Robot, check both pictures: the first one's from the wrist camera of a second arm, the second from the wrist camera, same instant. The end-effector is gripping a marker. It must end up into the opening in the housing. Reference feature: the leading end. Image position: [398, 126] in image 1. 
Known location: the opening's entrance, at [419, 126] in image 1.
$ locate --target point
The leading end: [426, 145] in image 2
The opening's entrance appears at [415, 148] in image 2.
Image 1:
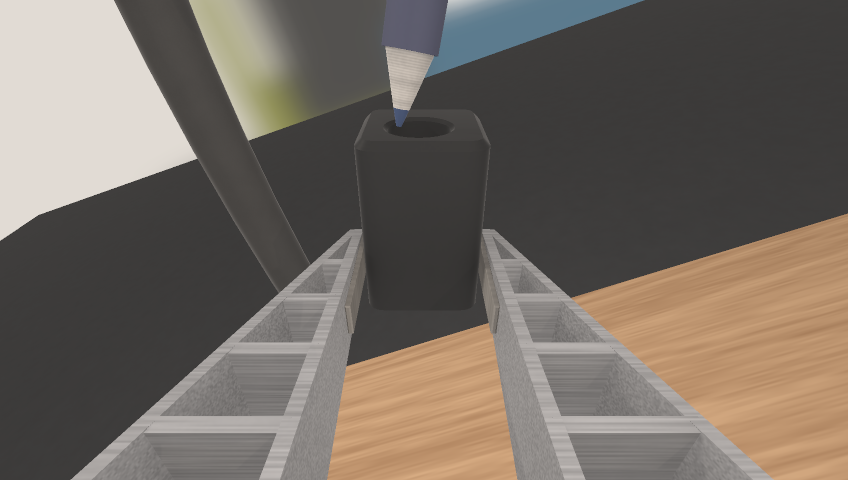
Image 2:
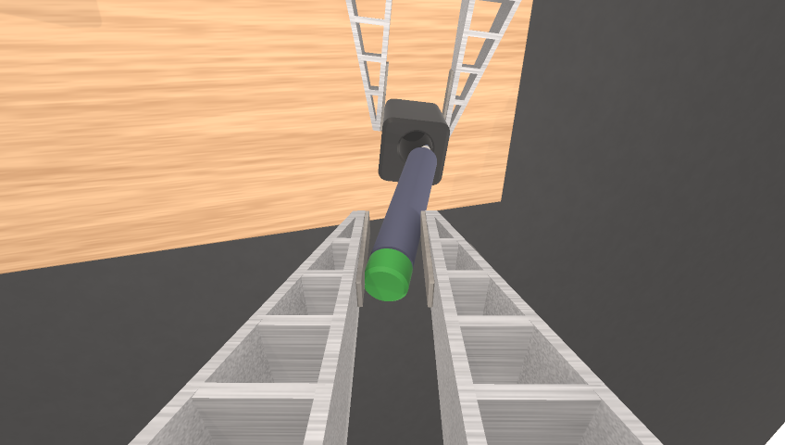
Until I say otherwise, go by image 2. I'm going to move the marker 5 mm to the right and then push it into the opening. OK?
Not yet. That move goes the wrong way. Tilt the marker's rear end 12° to the right and 4° toward the viewer, pivoting on its leading end. Shift the marker 5 mm to the left. Then slide it straight in.
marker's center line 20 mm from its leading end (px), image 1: [412, 36]
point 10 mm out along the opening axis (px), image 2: [416, 155]
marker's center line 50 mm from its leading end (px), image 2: [410, 200]
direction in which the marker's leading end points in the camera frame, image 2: [0.20, -0.58, 0.79]
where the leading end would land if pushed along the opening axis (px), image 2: [426, 145]
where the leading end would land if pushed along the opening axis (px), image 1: [398, 129]
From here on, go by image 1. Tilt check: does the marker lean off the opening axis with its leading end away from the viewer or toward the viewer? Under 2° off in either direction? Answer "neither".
toward
